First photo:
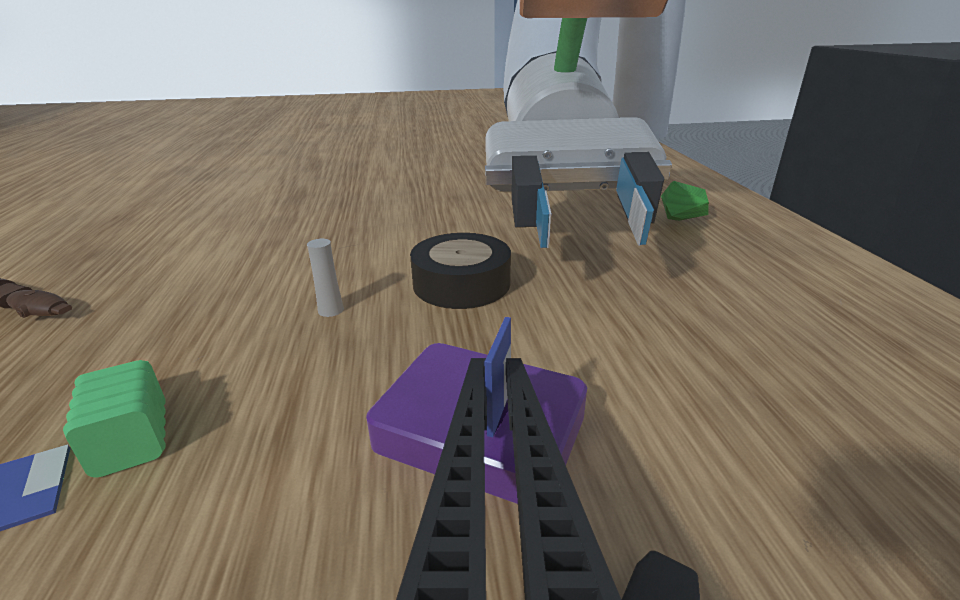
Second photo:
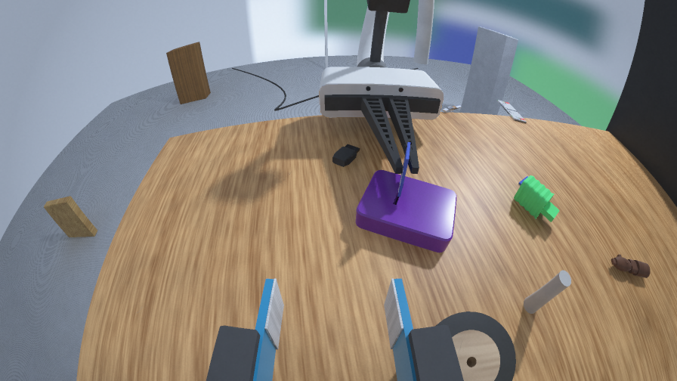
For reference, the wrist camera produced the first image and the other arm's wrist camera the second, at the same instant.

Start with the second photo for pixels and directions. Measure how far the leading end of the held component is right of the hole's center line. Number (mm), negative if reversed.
0.2
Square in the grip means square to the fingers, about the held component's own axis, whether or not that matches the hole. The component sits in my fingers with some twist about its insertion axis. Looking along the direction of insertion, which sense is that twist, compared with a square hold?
Clockwise
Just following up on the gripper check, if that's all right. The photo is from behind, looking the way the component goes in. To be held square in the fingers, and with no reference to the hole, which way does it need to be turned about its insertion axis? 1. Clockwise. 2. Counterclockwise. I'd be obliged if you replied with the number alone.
2
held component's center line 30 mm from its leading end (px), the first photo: (498, 343)
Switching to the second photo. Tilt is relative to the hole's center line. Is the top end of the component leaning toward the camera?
No
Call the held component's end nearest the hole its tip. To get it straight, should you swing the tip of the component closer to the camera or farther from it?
farther
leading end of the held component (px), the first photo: (499, 411)
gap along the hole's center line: 3.4 mm
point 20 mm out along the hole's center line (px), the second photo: (403, 172)
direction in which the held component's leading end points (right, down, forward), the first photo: [0.03, 0.84, 0.54]
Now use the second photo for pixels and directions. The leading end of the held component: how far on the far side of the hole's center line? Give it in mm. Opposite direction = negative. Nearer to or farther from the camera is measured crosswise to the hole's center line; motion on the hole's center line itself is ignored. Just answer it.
3.9
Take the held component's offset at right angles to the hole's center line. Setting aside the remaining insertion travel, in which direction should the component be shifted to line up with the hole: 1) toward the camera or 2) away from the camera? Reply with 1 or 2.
1
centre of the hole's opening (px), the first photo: (503, 411)
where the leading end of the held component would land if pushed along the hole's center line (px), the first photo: (499, 419)
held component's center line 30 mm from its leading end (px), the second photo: (407, 152)
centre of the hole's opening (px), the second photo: (398, 193)
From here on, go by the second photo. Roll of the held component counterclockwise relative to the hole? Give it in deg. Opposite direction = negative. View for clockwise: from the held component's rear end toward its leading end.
7
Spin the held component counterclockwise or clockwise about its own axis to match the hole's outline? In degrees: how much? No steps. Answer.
clockwise, 7 deg
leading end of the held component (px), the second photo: (400, 186)
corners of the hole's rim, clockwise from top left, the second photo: (400, 182), (403, 183), (396, 204), (393, 203)
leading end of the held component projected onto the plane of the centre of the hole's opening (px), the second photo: (399, 189)
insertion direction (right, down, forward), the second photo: [0.00, 0.71, 0.70]
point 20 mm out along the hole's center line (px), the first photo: (504, 366)
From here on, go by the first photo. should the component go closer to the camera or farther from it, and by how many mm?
farther from the camera, 3.7 mm
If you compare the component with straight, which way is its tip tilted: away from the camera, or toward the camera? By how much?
Away from the camera, 3 degrees
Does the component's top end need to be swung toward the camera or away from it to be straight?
The top end needs to be swung away from the camera.
